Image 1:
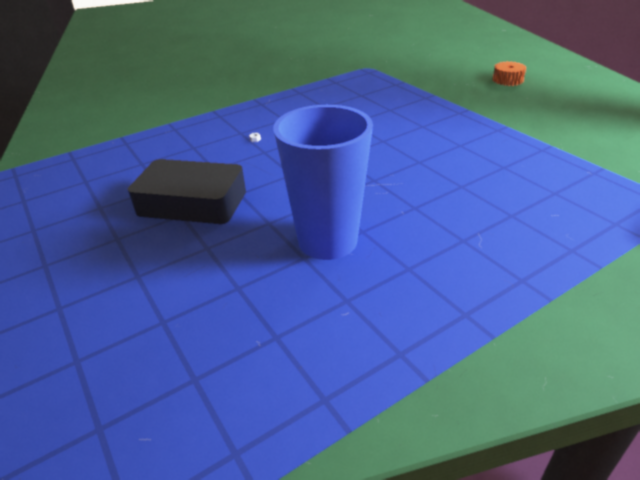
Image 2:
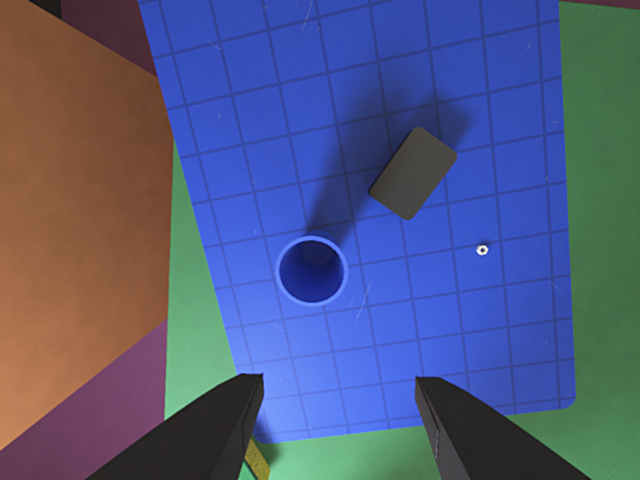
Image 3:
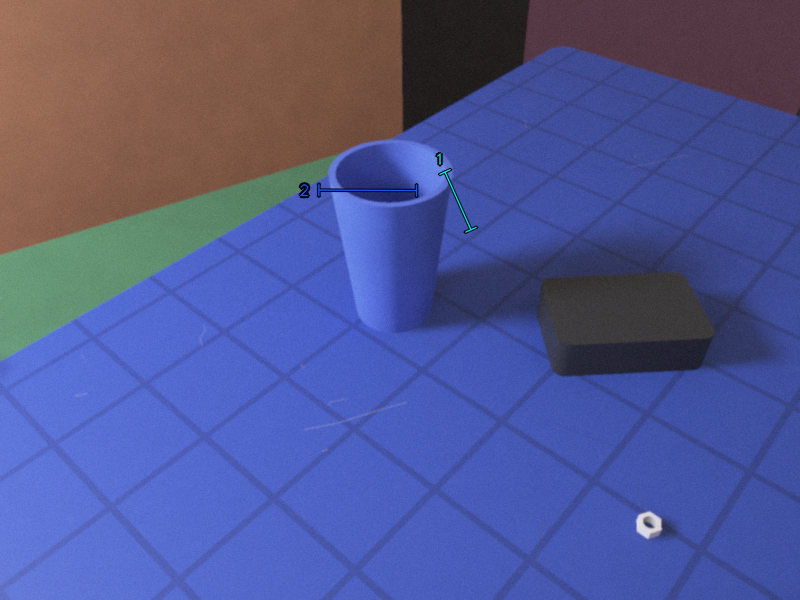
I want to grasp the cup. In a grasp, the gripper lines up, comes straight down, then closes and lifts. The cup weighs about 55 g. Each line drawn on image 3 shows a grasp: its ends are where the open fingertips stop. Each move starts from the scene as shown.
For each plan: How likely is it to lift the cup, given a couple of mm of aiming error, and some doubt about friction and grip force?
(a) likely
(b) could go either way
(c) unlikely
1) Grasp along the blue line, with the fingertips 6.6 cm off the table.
c
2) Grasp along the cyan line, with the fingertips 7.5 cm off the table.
c
